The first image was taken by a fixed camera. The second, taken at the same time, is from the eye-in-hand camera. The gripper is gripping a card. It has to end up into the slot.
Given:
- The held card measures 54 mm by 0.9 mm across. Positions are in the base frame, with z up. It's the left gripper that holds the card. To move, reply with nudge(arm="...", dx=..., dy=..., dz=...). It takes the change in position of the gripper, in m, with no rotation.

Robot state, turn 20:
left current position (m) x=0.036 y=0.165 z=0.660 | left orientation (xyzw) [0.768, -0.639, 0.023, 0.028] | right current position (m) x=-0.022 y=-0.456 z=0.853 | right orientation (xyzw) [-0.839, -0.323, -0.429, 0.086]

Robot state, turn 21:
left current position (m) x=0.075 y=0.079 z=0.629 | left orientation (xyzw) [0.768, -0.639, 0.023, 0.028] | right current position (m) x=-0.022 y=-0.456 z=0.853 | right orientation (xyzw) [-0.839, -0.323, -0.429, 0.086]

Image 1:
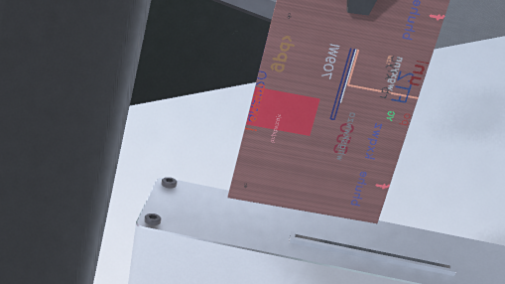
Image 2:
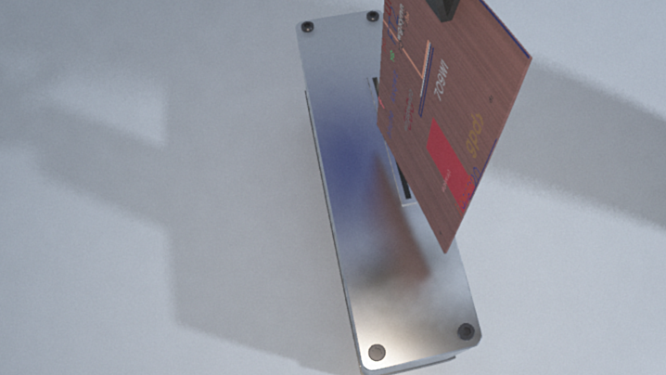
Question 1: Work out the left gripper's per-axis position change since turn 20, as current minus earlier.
x=0.039 y=-0.086 z=-0.031
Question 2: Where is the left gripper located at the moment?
x=0.075 y=0.079 z=0.629
